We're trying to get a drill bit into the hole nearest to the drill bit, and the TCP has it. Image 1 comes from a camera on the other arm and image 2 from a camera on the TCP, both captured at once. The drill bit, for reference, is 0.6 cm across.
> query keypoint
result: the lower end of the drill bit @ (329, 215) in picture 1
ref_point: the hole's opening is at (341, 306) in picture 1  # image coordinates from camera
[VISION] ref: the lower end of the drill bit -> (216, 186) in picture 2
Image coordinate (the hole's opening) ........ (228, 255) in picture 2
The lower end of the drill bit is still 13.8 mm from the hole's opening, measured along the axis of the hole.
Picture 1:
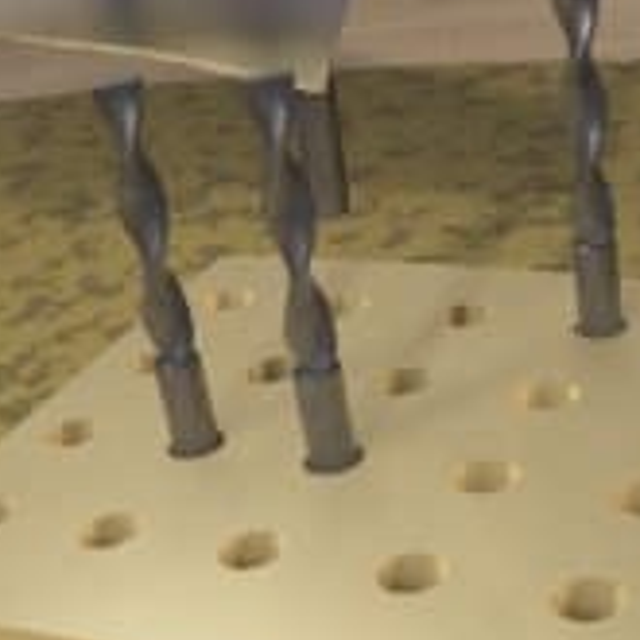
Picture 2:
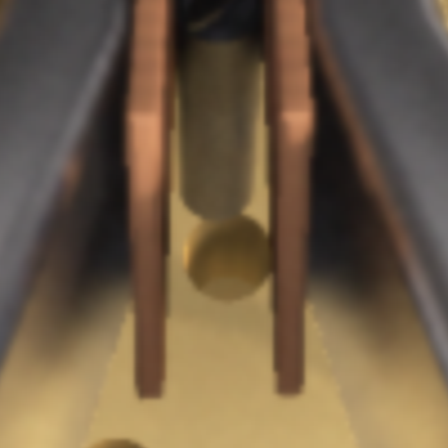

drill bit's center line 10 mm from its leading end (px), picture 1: (321, 149)
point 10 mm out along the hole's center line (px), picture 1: (330, 243)
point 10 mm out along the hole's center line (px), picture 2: (229, 209)
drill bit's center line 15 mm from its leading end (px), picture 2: (218, 95)
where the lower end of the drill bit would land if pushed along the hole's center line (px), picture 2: (216, 252)
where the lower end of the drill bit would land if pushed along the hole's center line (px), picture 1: (343, 303)
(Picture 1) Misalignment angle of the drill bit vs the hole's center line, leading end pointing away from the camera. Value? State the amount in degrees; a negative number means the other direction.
1
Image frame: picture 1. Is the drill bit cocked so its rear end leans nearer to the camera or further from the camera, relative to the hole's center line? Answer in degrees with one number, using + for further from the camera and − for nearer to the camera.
-1
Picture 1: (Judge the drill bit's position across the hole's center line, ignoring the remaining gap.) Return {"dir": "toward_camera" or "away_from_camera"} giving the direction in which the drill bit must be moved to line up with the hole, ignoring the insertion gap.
{"dir": "toward_camera"}
